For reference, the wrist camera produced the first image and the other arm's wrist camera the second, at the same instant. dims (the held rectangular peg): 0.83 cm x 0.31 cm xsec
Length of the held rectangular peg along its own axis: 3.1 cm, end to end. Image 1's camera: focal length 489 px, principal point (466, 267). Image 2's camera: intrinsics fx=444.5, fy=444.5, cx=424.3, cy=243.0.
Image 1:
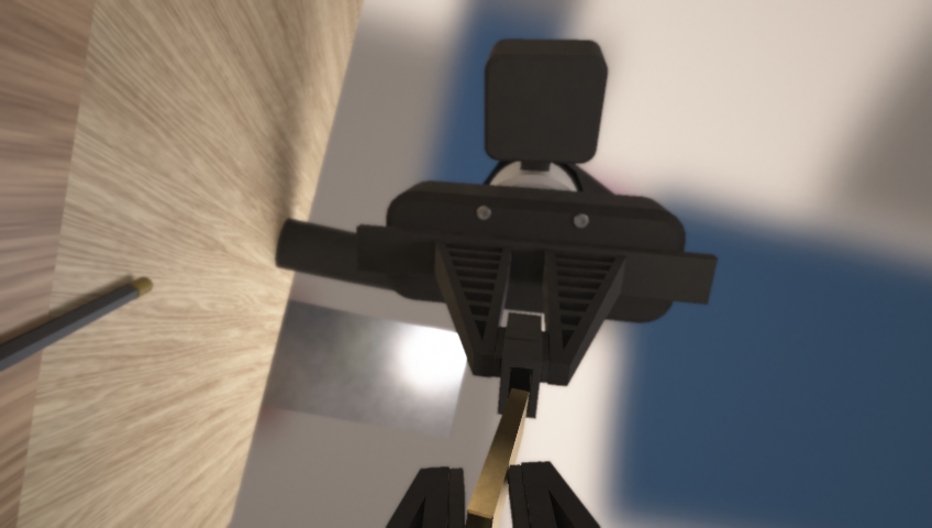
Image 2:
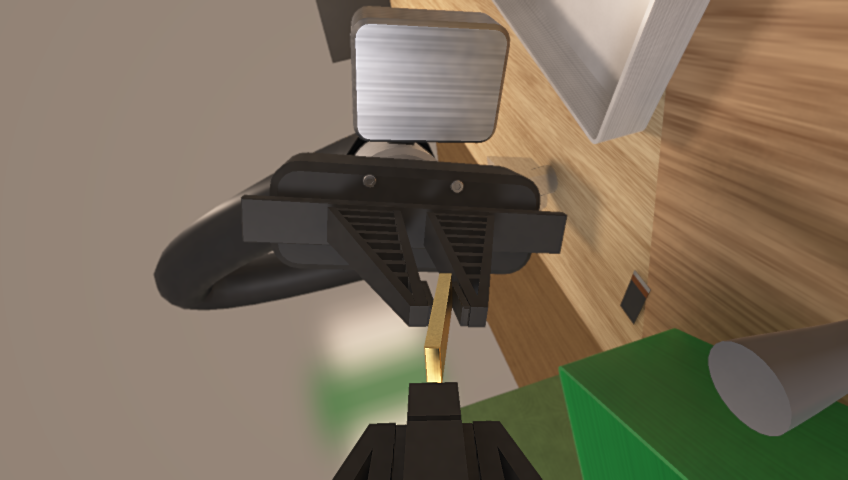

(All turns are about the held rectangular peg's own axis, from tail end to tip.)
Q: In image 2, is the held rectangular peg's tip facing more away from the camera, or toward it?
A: toward

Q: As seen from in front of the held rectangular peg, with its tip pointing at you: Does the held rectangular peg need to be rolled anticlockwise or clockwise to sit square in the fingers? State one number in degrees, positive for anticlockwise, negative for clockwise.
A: -9
